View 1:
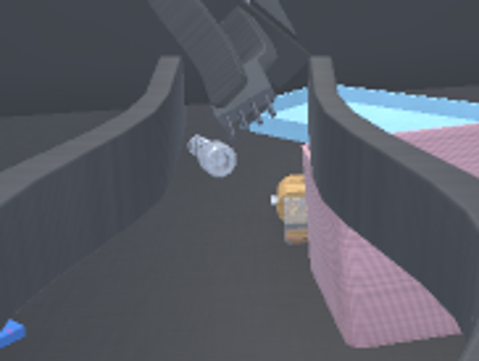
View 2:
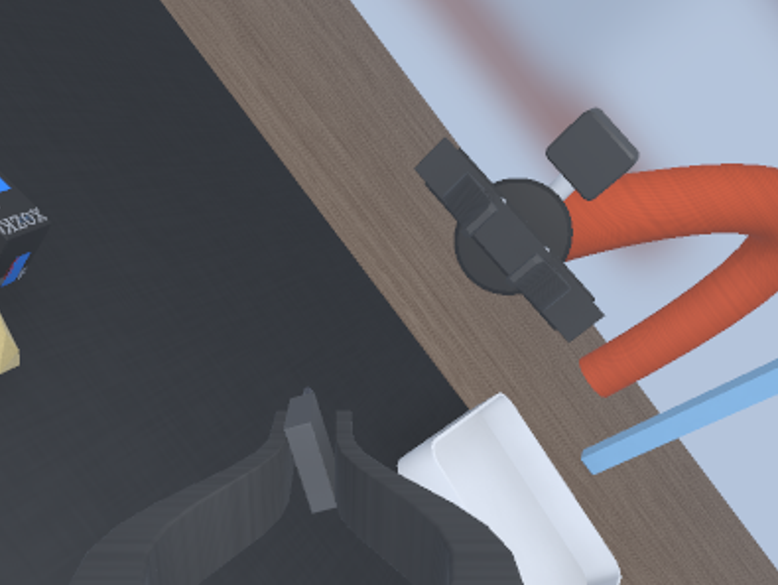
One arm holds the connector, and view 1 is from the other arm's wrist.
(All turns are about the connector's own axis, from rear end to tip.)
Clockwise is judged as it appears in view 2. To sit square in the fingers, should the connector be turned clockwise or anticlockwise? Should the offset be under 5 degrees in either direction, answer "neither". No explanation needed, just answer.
Clockwise
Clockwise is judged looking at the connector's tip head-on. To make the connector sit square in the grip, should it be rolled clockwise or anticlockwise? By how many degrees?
Anticlockwise, 16 degrees
